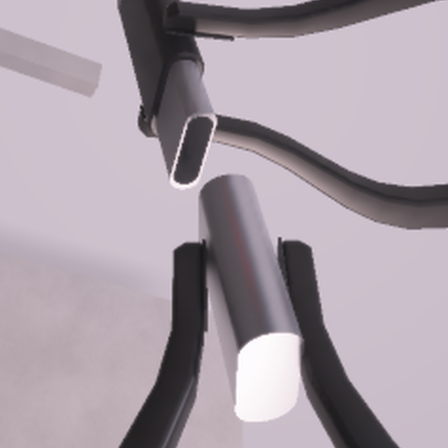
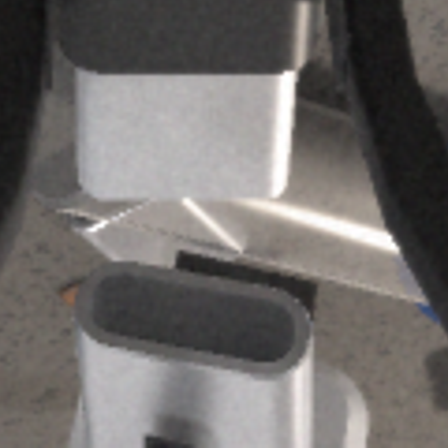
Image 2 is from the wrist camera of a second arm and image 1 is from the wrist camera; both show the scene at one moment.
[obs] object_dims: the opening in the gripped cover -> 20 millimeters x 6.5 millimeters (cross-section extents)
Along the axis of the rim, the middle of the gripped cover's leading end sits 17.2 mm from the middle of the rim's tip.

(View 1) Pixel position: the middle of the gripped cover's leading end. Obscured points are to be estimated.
(225, 219)
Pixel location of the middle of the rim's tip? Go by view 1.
(192, 151)
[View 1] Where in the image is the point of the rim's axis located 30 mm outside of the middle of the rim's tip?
(229, 268)
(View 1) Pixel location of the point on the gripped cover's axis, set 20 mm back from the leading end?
(250, 312)
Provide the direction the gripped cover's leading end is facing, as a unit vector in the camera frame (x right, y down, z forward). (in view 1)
[-0.19, -0.60, 0.78]
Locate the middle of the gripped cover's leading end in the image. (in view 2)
(191, 316)
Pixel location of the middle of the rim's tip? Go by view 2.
(182, 172)
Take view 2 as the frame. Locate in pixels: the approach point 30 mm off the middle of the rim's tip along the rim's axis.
(176, 372)
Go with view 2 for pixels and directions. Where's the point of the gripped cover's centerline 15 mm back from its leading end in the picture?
(196, 408)
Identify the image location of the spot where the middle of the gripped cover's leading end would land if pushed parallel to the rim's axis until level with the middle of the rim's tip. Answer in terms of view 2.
(196, 197)
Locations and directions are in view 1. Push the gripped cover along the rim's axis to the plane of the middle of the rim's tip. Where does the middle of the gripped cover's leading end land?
(205, 156)
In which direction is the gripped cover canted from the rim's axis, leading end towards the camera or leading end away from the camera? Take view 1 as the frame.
Towards
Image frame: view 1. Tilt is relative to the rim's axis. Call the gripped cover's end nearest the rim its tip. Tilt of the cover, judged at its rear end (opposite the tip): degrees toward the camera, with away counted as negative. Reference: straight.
-3°
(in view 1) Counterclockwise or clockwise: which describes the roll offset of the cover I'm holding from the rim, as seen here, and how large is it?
Counterclockwise, 14°.
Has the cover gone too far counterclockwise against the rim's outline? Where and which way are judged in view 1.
Yes
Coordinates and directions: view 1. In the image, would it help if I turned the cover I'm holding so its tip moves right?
No
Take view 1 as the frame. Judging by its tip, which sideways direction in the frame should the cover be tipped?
Left
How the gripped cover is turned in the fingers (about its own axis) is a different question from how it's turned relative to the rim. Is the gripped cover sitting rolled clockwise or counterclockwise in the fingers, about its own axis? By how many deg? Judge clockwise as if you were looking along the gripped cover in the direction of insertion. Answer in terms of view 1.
1° clockwise
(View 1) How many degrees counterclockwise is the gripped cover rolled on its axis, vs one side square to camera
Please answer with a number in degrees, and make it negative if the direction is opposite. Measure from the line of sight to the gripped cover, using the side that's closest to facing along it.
-11
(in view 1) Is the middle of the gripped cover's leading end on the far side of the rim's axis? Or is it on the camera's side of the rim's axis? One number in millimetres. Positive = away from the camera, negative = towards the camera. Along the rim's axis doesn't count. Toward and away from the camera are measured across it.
2.2
